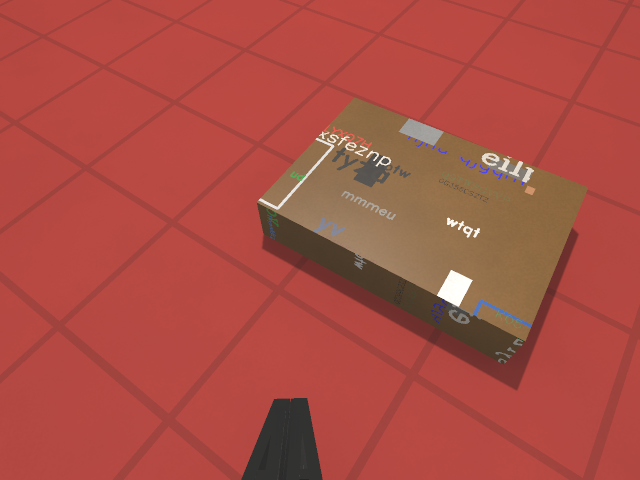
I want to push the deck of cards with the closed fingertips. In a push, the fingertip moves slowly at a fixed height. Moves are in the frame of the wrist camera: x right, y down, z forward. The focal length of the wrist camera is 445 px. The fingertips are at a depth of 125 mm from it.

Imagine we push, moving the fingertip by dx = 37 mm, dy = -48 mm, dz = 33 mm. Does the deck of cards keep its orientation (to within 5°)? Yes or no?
Yes
